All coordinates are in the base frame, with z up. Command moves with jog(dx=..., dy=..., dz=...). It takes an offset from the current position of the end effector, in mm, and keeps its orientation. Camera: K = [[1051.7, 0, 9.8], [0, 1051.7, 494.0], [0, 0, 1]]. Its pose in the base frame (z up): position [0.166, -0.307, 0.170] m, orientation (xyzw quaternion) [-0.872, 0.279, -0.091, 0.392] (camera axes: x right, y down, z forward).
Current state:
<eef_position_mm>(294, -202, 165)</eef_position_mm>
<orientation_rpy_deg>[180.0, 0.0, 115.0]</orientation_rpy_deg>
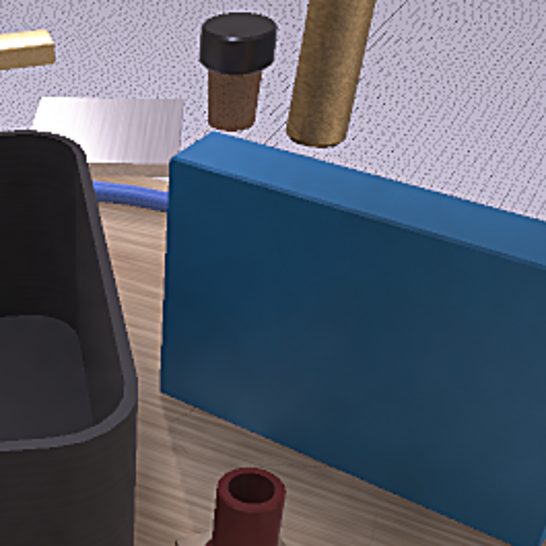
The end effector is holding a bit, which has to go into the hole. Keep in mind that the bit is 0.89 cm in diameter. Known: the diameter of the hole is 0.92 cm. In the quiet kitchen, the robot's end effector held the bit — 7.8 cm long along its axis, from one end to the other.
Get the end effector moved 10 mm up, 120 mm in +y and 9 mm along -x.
jog(dx=-9, dy=120, dz=10)

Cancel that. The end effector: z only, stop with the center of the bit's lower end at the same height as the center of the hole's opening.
jog(dx=0, dy=0, dz=-72)
